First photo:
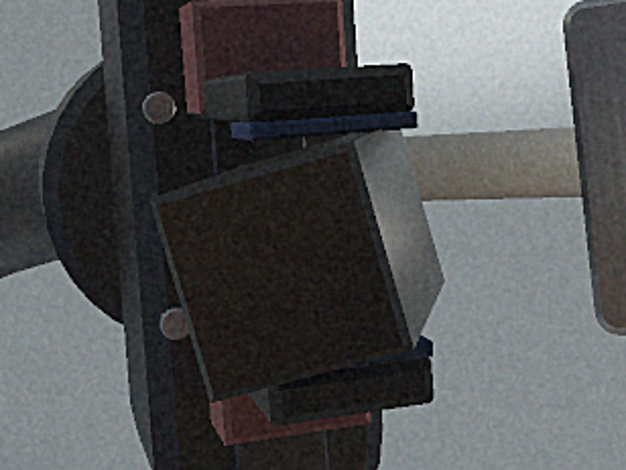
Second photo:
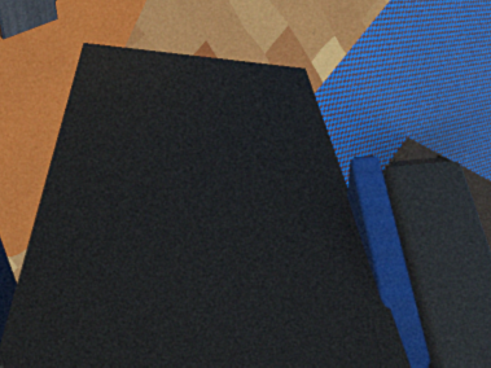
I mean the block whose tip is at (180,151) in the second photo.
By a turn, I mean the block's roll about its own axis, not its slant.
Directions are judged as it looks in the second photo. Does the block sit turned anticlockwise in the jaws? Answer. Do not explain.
No
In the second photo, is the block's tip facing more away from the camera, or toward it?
Away
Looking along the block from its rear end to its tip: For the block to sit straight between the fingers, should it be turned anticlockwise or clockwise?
Anticlockwise
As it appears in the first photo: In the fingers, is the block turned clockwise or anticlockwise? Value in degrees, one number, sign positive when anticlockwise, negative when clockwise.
+12
